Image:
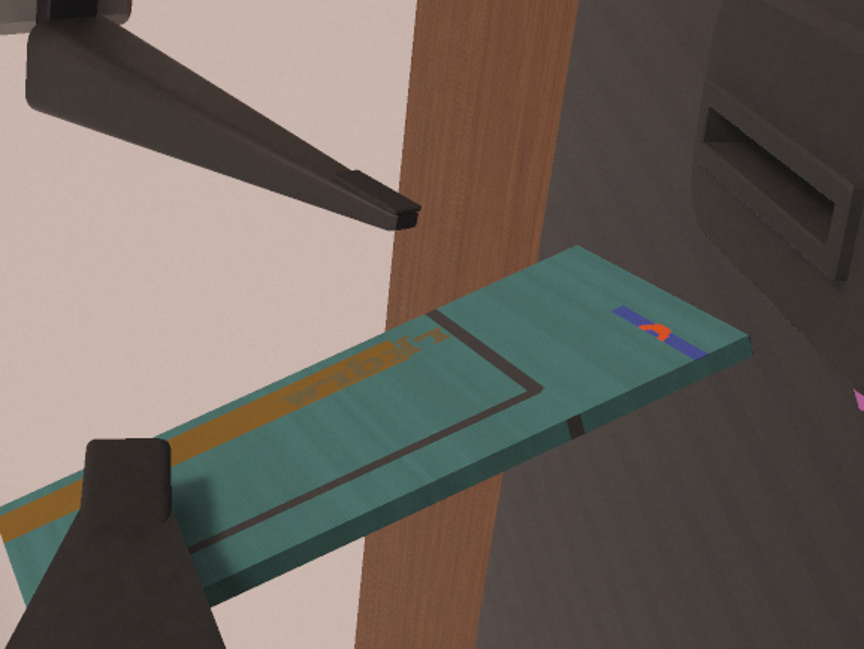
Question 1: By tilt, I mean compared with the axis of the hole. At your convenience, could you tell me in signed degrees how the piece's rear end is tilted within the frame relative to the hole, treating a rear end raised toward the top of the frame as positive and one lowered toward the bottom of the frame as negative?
-23°

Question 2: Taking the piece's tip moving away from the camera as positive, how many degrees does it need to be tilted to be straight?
-8°

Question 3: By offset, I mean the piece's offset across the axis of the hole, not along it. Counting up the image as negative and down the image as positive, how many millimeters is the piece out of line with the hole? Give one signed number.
+14.7 mm

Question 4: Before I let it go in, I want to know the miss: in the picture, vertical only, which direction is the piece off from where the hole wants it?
Down

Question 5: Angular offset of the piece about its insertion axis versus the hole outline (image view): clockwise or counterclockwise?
counterclockwise

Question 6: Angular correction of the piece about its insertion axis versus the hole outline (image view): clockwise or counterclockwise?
clockwise

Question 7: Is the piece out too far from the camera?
Yes

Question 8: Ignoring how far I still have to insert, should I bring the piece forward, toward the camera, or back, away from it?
I should bring it forward.
